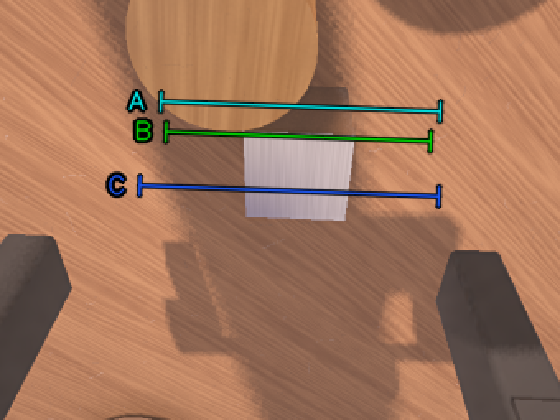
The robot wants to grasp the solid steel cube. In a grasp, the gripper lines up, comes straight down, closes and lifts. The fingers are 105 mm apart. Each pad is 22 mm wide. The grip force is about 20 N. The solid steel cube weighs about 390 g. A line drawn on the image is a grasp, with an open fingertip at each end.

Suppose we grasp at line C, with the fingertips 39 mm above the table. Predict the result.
The fingers miss it, and close on air.
